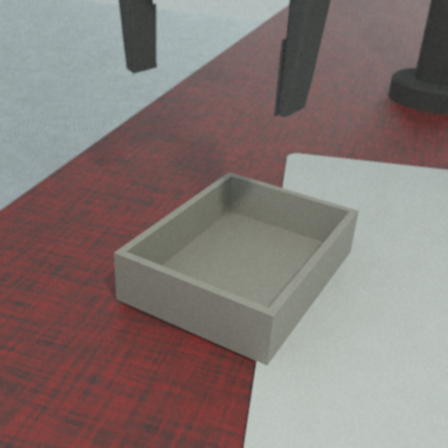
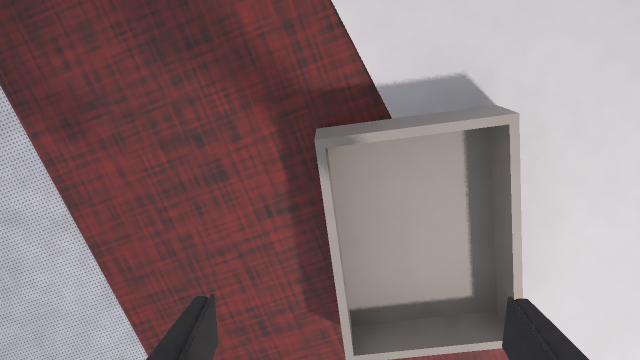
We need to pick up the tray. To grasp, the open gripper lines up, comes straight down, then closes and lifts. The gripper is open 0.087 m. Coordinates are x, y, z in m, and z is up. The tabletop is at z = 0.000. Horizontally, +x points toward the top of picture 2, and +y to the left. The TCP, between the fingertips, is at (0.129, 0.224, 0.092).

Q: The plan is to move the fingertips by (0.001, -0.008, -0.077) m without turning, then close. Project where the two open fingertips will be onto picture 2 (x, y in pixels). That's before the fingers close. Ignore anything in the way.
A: (272, 224) and (461, 225)

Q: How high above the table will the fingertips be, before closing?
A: 0.015 m

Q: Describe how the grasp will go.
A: It's held firmly, and lifts cleanly.
